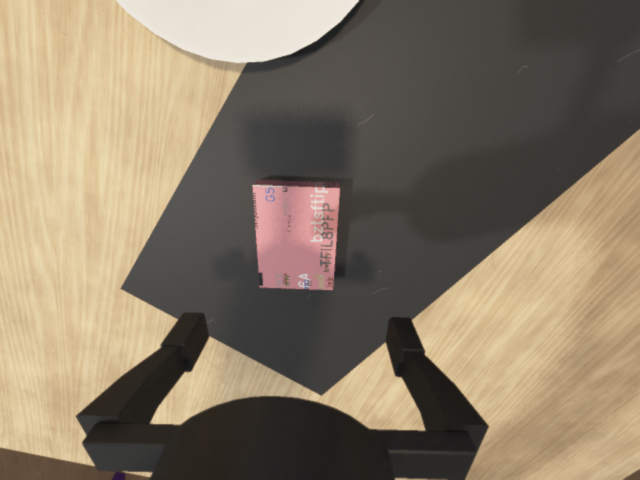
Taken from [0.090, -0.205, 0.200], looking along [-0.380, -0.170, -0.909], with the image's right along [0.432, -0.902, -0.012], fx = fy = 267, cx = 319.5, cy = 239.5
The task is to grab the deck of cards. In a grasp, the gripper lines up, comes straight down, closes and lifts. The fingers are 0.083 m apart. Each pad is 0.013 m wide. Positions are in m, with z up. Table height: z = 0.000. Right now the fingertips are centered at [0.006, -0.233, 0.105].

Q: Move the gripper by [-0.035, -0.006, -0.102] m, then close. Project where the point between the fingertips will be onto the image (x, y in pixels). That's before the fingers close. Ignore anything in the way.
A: [298, 274]

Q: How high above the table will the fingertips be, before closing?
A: 0.003 m

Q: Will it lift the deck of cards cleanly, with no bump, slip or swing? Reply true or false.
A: true

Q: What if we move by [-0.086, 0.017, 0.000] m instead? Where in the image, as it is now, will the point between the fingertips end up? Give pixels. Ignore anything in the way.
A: [210, 420]

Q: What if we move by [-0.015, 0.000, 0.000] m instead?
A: [284, 349]

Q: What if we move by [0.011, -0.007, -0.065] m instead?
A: [321, 250]

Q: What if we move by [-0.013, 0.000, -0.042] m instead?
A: [294, 294]

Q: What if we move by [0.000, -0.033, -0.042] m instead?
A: [352, 298]

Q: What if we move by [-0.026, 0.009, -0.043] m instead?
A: [274, 303]

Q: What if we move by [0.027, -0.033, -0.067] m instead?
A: [367, 245]

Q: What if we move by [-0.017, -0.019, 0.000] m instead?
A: [318, 364]
